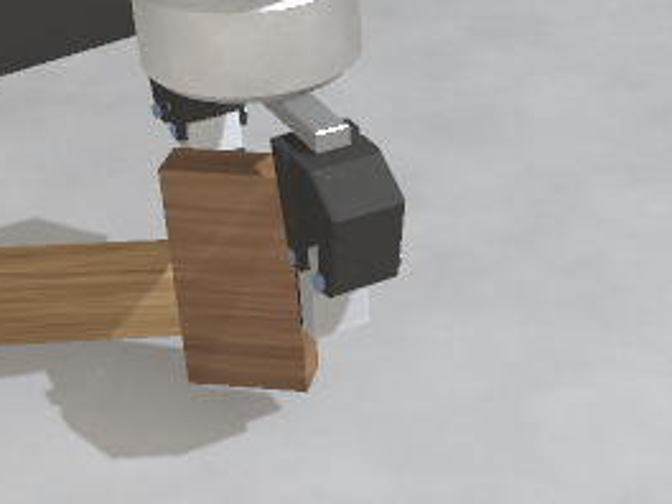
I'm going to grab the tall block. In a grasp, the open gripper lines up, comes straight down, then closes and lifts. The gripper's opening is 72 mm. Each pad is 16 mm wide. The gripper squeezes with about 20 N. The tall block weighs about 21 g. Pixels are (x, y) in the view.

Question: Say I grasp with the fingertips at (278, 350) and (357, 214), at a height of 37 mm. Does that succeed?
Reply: Yes
